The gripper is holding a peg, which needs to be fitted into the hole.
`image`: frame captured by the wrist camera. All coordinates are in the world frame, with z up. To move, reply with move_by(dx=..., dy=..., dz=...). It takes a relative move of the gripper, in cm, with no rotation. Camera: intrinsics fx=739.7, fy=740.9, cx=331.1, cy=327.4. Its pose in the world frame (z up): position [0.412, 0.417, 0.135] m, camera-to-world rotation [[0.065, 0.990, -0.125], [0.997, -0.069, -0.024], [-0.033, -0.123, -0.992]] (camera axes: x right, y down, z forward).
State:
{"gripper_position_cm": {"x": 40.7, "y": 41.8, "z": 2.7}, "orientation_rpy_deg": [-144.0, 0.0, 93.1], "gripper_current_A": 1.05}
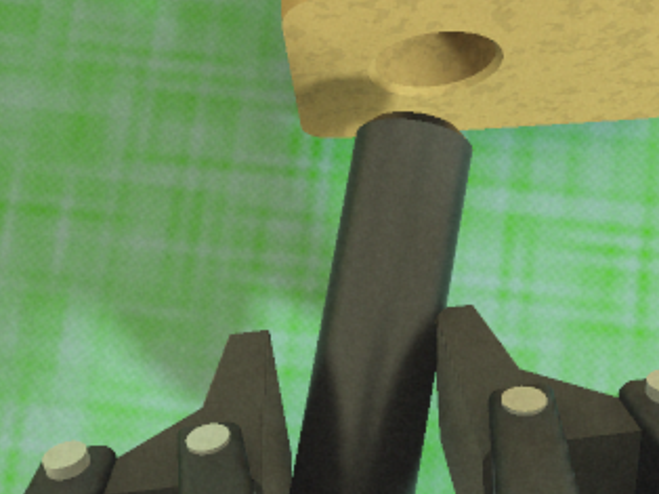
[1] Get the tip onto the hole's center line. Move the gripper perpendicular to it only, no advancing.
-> move_by(dx=0.0, dy=0.3, dz=0.0)
